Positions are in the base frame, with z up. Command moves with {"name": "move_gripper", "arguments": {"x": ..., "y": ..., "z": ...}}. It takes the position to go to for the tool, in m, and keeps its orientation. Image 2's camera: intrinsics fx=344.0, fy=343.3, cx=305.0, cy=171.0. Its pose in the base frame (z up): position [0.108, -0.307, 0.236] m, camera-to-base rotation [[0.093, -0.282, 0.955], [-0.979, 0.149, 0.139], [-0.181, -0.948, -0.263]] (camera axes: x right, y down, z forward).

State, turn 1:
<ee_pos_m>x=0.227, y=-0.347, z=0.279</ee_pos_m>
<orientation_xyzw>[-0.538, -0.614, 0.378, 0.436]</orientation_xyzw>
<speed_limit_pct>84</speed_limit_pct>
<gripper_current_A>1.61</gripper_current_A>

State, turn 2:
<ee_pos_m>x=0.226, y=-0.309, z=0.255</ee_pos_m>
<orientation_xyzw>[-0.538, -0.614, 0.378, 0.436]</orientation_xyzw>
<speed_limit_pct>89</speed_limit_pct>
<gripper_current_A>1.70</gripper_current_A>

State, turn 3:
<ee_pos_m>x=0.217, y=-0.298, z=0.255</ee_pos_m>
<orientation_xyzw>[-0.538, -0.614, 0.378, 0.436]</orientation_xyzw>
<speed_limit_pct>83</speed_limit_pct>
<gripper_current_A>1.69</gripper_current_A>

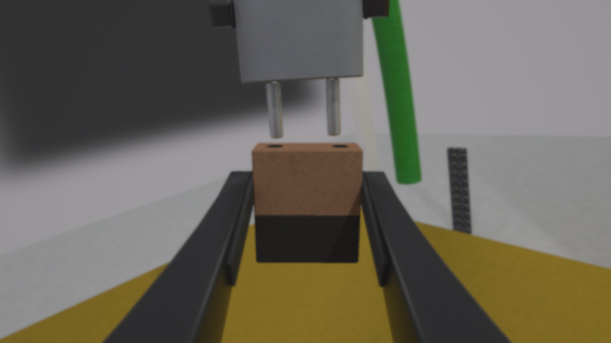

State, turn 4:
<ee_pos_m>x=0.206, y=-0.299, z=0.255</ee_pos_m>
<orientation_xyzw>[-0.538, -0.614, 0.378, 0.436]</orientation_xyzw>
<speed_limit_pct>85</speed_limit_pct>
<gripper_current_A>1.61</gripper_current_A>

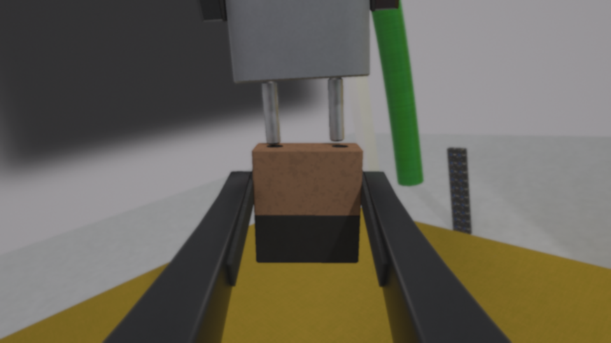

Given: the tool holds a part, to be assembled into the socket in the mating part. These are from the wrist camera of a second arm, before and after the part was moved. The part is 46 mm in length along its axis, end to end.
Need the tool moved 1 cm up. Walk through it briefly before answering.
Now at x=0.206, y=-0.299, z=0.255
Move by x=0.000, y=0.000, z=0.010
x: 0.206 + 0.000 = 0.206
y: -0.299 + 0.000 = -0.299
z: 0.255 + 0.010 = 0.265
=> {"name": "move_gripper", "arguments": {"x": 0.206, "y": -0.299, "z": 0.265}}
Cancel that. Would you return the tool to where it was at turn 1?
{"name": "move_gripper", "arguments": {"x": 0.227, "y": -0.347, "z": 0.279}}
